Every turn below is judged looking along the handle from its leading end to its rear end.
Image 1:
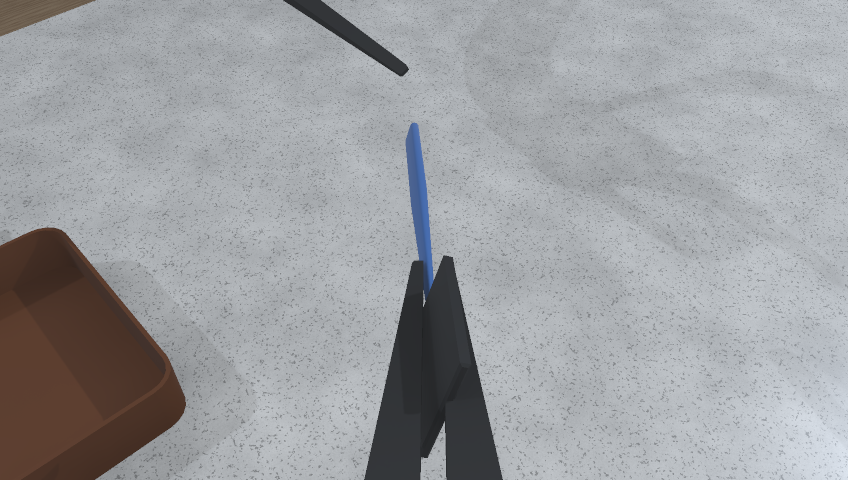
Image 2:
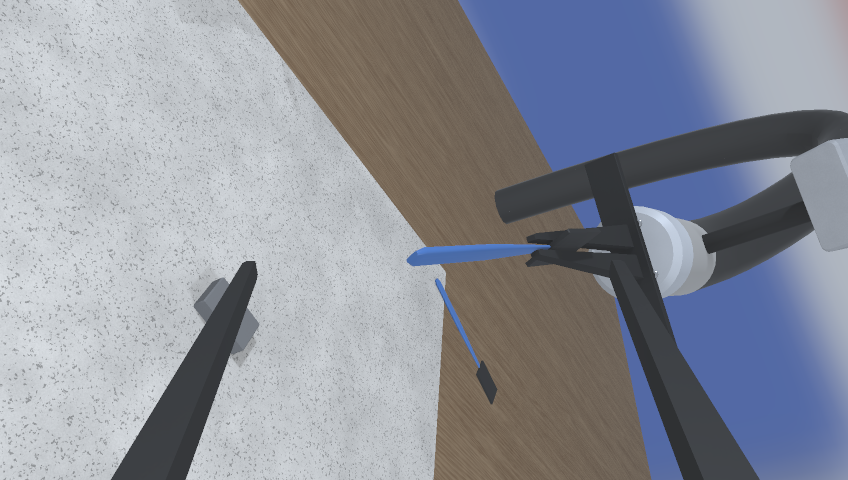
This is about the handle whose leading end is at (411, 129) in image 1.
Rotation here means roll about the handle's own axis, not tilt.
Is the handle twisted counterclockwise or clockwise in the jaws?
Counterclockwise
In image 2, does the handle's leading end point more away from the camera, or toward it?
Toward
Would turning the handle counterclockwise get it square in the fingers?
No
